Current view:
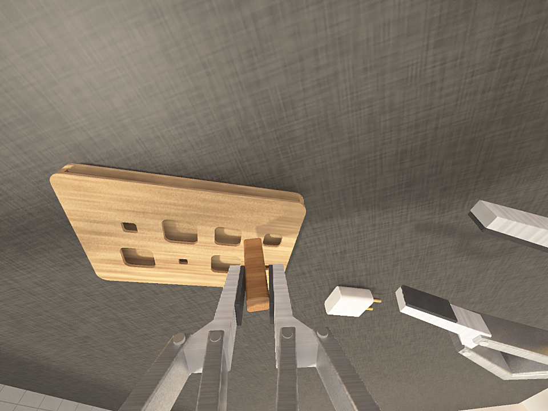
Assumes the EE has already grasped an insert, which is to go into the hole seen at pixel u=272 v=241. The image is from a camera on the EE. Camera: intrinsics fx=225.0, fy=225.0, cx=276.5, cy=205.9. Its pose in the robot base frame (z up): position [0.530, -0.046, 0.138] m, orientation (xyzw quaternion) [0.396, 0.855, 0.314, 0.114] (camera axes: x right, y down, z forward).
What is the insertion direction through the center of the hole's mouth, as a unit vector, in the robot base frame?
[0.00, 0.00, -1.00]
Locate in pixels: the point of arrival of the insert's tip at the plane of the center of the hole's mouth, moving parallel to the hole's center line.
(253, 232)
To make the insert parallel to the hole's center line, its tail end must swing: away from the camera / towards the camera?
away
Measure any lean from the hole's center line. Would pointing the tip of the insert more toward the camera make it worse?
No
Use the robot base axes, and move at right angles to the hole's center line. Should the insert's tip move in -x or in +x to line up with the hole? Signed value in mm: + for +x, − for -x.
-1.3
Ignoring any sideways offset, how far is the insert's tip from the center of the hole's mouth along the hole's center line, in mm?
13.0 mm
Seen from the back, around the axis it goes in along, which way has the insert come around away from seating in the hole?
Counterclockwise
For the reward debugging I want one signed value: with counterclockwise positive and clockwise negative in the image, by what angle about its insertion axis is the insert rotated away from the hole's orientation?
11°
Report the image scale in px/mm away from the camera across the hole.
0.8
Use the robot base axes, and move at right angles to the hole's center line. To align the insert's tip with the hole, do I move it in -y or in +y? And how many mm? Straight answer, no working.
18.7 mm +y
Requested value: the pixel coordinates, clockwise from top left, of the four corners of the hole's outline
(265, 234), (283, 235), (279, 248), (262, 246)
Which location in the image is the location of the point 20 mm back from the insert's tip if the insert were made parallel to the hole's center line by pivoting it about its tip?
(251, 267)
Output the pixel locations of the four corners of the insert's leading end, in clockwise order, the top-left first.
(243, 239), (261, 237), (262, 250), (244, 251)
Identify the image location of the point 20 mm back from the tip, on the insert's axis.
(254, 265)
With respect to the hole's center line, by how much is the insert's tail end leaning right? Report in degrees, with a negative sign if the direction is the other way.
+5
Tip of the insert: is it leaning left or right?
Left.
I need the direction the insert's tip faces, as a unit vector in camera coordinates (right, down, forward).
[-0.15, -0.57, 0.81]
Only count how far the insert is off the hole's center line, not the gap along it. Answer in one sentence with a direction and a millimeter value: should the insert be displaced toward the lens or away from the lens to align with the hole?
It should be displaced 10.9 mm away from the lens.
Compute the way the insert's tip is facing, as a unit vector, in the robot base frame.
[0.12, -0.03, -0.99]
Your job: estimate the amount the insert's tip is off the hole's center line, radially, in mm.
18.7
